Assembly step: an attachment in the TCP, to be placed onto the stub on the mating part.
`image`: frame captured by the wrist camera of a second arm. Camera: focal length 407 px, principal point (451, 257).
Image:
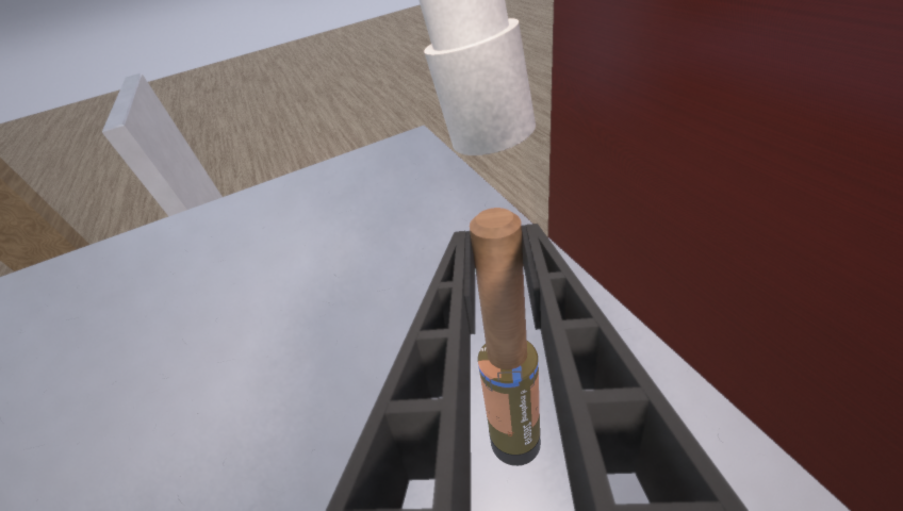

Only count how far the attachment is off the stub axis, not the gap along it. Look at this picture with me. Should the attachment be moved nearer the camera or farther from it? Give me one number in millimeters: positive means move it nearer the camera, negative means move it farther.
+5.8 mm
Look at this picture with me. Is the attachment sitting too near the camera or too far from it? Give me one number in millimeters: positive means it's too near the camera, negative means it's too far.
-5.8 mm
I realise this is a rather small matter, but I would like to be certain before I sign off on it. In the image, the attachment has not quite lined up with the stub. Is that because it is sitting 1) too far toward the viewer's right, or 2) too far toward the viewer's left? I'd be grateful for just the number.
1
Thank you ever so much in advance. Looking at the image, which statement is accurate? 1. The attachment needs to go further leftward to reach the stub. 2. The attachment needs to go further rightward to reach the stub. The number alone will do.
1
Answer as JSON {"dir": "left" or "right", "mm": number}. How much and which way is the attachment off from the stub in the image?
{"dir": "right", "mm": 1.7}
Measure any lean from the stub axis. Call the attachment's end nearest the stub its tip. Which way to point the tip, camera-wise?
Toward the camera.
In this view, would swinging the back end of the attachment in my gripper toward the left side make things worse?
Yes
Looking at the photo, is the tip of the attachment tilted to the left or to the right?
To the right.
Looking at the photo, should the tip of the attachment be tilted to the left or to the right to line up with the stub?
To the left.
